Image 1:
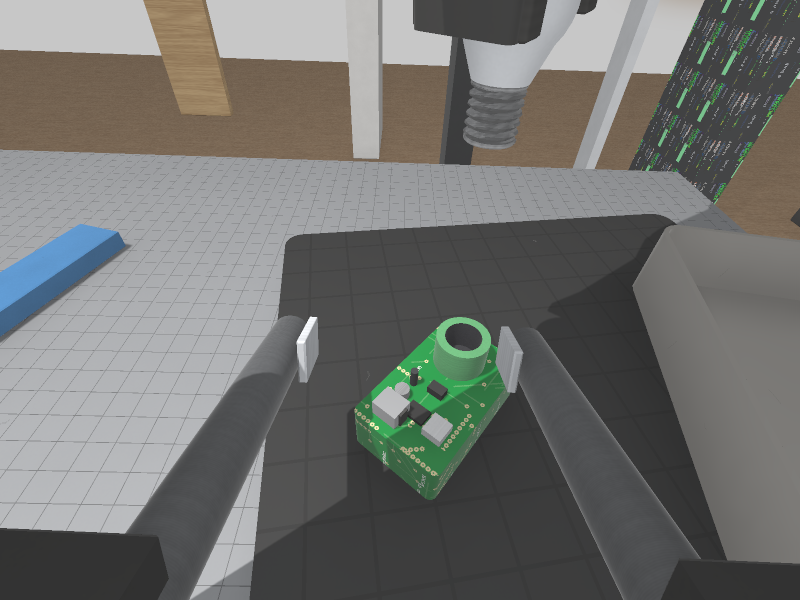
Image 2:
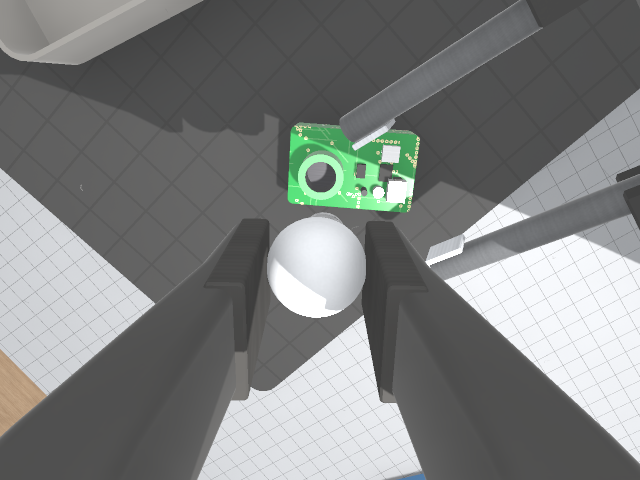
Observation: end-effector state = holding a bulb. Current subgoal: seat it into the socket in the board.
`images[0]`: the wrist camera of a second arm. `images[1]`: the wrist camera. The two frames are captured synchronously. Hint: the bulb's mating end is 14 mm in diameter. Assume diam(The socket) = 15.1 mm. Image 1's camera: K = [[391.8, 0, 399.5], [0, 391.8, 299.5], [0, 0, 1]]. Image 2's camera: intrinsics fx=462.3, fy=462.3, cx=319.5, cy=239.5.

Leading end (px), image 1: (488, 140)
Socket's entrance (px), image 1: (463, 336)
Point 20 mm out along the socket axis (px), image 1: (471, 300)
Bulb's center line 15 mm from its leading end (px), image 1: (501, 75)
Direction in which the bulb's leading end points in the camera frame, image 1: [-0.04, 0.74, 0.67]
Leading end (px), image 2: (324, 232)
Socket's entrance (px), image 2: (320, 177)
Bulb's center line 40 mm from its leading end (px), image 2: (313, 282)
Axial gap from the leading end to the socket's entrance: 0.0799 m
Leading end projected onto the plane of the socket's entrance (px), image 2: (331, 183)
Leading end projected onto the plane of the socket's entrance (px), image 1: (451, 341)

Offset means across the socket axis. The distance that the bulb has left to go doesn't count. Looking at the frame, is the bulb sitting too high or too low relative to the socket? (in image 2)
Too low

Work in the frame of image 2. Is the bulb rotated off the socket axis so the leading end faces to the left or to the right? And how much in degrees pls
Right, 1 deg

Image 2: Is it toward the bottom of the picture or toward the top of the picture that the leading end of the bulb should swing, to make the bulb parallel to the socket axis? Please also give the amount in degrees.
0 deg

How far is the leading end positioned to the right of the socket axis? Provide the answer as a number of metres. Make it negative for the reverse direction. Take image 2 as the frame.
0.0051

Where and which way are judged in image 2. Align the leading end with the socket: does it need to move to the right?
No

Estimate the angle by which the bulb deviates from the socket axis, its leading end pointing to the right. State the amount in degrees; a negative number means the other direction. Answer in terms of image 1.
-1

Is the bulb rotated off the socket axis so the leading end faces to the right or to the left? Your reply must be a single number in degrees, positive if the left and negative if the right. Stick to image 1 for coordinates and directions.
1
